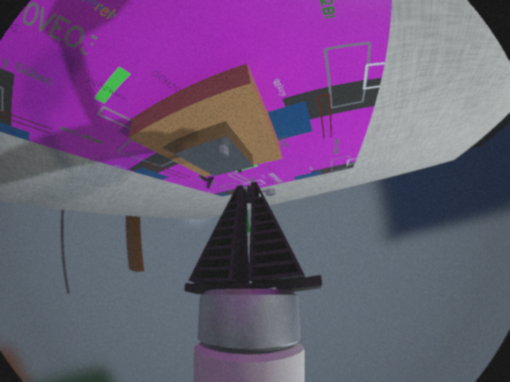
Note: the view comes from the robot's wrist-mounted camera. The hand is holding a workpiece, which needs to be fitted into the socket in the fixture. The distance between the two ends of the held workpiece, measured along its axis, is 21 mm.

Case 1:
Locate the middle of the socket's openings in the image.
(224,154)

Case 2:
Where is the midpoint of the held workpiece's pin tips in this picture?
(252,177)

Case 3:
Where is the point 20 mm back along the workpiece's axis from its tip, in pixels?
(248,202)

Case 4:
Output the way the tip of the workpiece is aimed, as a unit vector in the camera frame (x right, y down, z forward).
[0.16, -0.98, 0.09]

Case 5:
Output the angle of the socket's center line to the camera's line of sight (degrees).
64°

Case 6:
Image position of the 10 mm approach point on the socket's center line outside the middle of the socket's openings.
(225,166)

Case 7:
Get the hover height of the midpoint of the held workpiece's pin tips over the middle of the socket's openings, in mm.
20.3 mm

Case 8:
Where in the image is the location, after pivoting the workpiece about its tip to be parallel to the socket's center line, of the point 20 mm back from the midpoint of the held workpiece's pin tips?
(255,201)

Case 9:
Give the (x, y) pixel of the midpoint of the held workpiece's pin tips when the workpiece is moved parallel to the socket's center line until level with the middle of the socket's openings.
(249,155)

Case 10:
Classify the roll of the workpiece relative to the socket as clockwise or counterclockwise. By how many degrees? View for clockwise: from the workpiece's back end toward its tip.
Can't tell exactly from this view: somewhere between 19° clockwise and 46° counterclockwise. I'd look again from closer, or from another side.

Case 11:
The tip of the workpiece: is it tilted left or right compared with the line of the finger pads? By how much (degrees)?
Right, 19°

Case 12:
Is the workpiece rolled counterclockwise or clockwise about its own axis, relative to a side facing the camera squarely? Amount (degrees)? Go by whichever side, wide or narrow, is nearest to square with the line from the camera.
Can't tell exactly from this view: probably between 20° clockwise and 45° counterclockwise. A closer look or another angle would help.

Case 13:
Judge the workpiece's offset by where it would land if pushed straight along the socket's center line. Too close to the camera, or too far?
Too far.

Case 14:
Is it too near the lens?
No

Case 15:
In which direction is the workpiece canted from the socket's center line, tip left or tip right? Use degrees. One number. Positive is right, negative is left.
16

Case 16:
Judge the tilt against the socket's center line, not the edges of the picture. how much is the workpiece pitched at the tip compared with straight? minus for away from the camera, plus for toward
+8°

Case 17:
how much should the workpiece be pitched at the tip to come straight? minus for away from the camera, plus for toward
-8°
